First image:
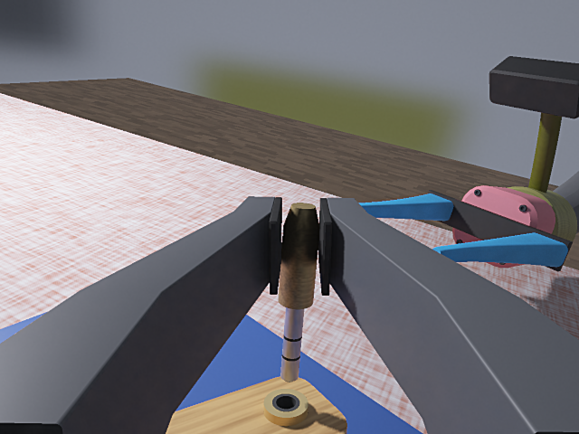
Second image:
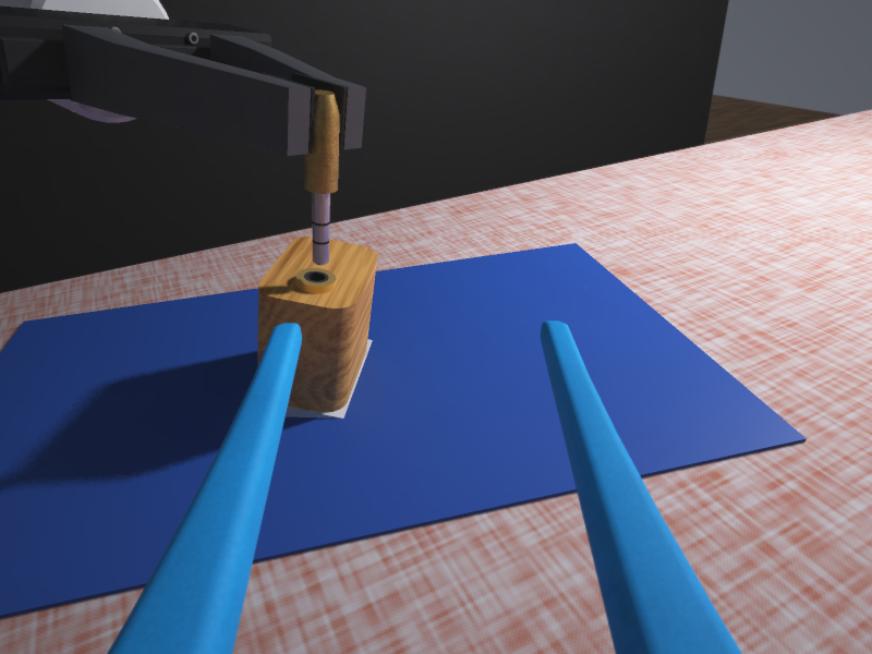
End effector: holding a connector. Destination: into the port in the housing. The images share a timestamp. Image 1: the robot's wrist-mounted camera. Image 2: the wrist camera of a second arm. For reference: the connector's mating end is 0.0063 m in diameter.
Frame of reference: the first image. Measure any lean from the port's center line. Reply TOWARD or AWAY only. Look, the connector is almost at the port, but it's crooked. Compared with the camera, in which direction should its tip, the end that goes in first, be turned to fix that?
TOWARD
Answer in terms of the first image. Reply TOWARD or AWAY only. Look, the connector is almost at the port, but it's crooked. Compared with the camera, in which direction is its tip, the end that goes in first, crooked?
AWAY
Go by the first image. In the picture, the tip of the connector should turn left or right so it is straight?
right
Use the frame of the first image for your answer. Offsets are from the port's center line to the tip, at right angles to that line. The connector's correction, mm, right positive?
-0.8 mm
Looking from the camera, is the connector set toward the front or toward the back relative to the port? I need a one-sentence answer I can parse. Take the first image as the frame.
It is set toward the back.
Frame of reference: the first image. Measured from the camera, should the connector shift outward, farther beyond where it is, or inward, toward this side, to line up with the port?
Inward
